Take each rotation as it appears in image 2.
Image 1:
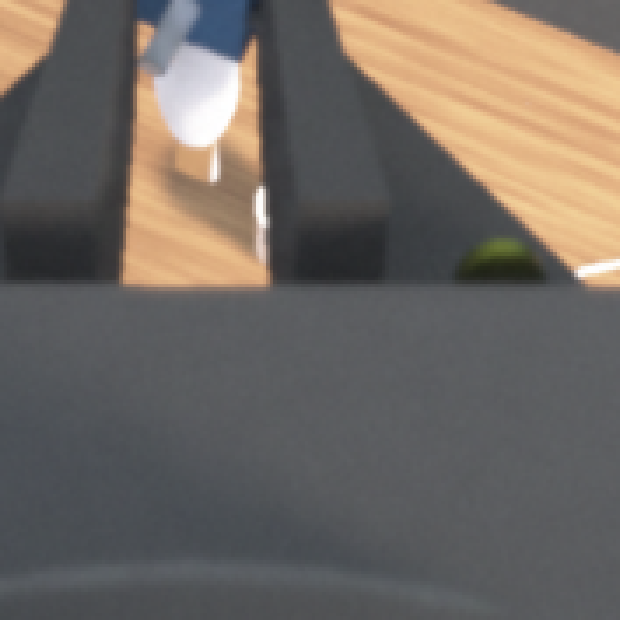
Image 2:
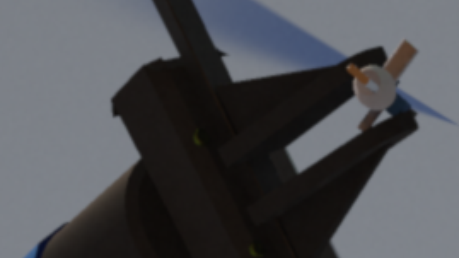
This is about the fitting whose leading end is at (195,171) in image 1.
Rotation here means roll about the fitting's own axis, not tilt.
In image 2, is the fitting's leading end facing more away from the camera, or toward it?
Toward
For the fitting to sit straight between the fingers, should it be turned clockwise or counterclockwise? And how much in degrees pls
24.7 degrees clockwise
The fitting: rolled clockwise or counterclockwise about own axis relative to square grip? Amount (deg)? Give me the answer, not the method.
24.7 degrees counterclockwise
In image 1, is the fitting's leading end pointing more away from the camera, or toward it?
Away
